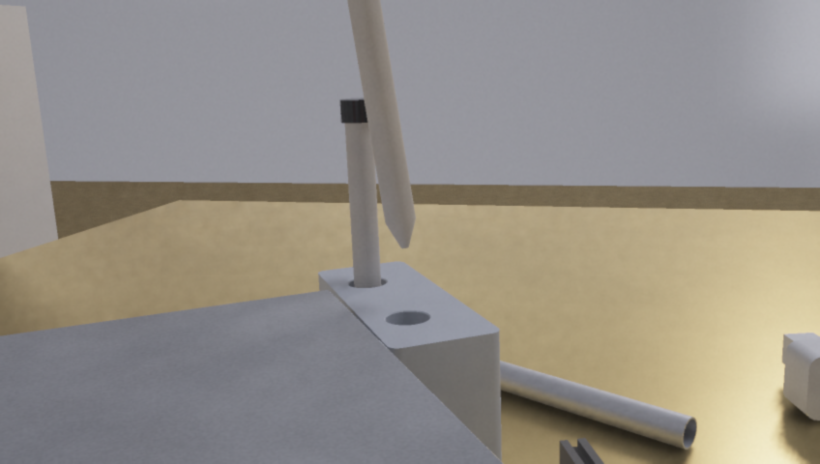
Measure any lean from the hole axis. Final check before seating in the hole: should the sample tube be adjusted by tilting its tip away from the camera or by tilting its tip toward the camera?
It should be adjusted by tilting its tip 2.2° away from the camera.
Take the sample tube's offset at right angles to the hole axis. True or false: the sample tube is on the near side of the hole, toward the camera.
False
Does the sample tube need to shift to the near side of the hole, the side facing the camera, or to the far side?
near
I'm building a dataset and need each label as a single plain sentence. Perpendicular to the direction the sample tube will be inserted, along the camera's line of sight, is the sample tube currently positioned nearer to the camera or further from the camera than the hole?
It is positioned further from the camera.
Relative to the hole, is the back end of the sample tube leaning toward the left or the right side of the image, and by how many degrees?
Toward the left side, 6.8 degrees
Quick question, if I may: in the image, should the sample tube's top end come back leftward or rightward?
It should come back 6.8° rightward.
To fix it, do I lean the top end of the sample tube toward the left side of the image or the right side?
Right side
